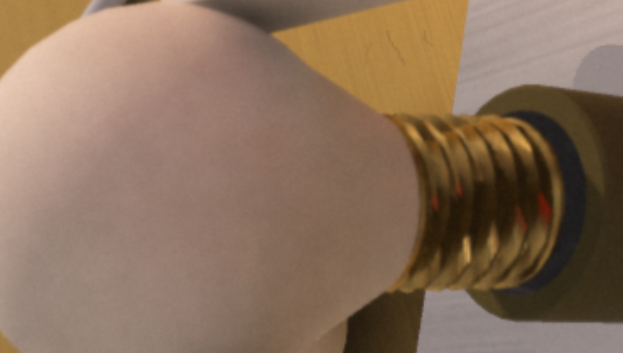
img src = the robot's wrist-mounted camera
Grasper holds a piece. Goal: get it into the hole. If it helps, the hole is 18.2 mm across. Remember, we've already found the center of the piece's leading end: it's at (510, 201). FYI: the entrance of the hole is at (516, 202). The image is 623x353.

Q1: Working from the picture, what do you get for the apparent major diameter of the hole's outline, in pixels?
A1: 185 px
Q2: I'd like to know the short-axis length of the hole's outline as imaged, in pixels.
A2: 130 px
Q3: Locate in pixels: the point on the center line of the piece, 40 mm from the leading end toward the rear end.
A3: (134, 206)
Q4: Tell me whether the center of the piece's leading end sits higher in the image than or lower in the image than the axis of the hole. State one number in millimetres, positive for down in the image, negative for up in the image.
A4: -0.1
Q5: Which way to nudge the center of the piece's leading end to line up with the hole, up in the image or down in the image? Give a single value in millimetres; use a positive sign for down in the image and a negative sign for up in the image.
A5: 0.1
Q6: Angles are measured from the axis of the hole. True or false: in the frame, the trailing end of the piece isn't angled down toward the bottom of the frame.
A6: False
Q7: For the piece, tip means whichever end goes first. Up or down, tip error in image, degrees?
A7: Up 4°
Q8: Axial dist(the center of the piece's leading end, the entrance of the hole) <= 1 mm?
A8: yes
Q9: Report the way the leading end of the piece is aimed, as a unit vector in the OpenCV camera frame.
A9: [0.89, -0.02, 0.46]
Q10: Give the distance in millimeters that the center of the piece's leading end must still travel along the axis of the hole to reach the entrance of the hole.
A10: 0.9 mm
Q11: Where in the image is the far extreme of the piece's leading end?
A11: (461, 197)
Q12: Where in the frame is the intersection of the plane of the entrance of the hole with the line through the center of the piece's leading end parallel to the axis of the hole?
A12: (517, 202)
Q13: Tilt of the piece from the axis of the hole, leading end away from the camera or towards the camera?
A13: towards
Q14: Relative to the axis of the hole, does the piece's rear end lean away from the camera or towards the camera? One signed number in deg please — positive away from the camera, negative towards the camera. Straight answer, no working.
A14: 3
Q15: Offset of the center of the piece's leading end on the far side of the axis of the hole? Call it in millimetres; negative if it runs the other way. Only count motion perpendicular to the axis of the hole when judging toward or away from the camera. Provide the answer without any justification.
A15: 0.0
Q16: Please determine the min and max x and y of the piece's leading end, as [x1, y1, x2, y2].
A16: [461, 122, 564, 280]
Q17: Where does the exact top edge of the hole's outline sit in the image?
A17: (524, 110)
